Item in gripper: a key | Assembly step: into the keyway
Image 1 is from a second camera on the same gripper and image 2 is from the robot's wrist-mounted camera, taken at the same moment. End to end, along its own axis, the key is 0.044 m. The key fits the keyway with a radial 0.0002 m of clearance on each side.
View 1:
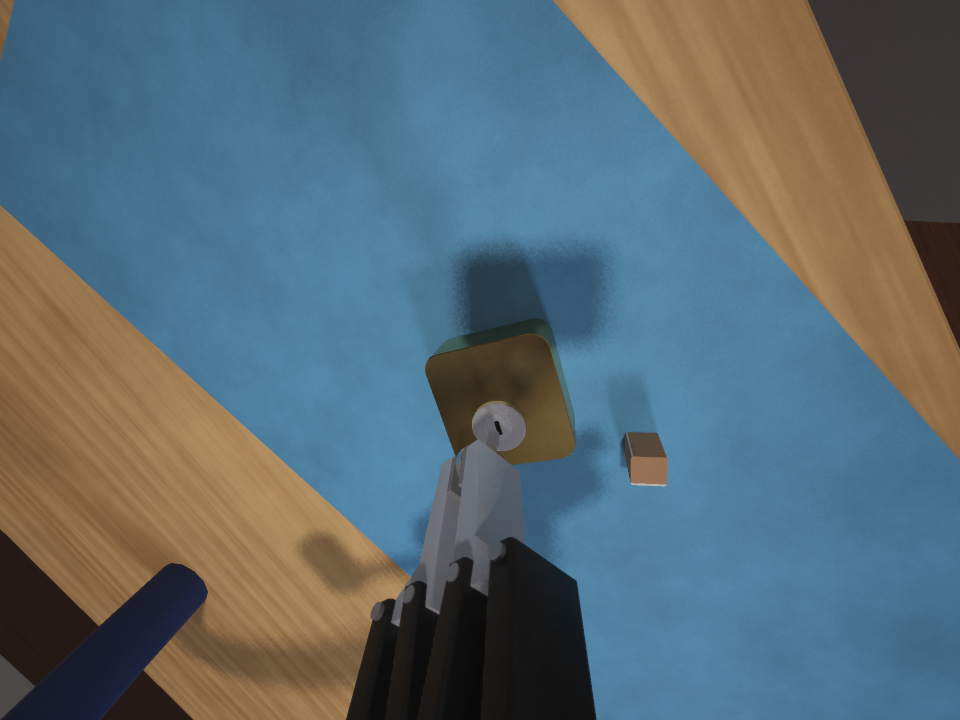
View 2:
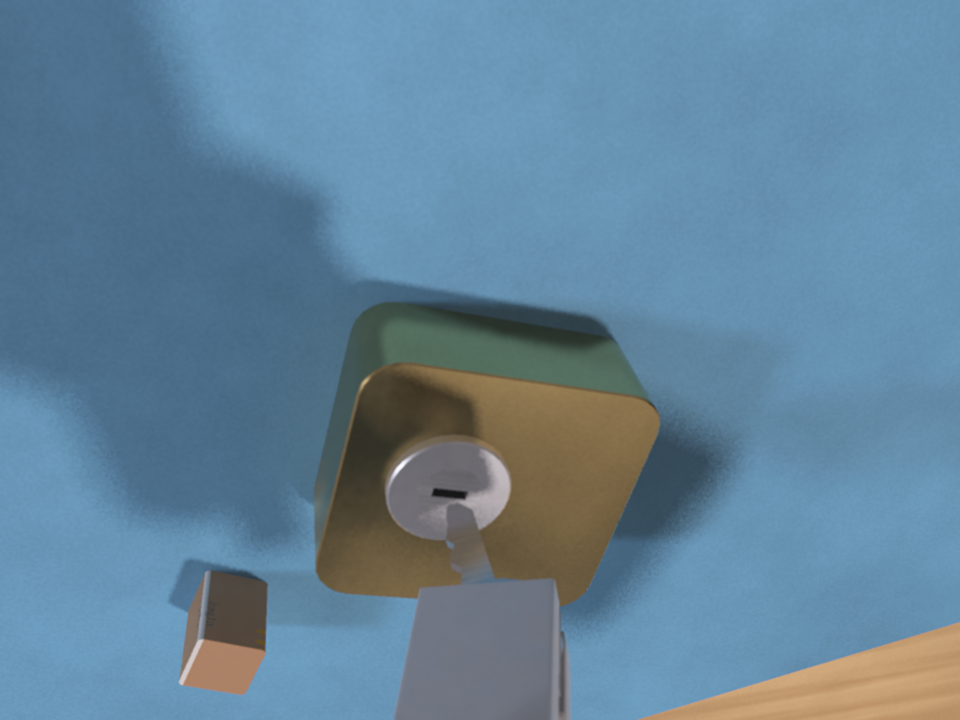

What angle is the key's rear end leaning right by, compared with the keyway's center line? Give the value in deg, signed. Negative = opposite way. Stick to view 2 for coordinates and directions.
+3
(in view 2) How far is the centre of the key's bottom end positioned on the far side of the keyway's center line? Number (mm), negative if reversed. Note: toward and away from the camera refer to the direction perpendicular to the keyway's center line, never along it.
0.0
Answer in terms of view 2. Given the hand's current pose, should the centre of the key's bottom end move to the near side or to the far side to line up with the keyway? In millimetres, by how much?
0.0 mm
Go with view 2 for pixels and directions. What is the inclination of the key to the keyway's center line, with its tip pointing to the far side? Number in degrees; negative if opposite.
-1
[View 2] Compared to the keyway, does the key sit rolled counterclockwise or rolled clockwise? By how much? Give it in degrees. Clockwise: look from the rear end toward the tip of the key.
26° counterclockwise
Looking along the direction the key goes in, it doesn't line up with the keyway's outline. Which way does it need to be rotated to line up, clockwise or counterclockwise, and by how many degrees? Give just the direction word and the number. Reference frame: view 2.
clockwise 26
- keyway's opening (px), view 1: (498, 428)
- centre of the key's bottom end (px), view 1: (496, 432)
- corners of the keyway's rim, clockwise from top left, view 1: (493, 421), (498, 420), (502, 434), (498, 435)
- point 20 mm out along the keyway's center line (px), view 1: (490, 453)
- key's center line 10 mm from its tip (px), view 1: (492, 444)
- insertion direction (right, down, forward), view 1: [0.22, -0.34, 0.92]
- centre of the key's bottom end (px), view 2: (453, 507)
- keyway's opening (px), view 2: (449, 493)
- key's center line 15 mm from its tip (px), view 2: (469, 562)
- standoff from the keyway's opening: 4.2 mm
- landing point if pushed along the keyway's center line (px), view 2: (450, 493)
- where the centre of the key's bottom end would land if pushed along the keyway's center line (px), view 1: (498, 427)
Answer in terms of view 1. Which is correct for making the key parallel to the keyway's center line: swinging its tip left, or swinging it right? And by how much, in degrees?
1° left
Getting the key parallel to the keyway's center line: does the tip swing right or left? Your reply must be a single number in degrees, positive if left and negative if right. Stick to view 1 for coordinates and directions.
+1
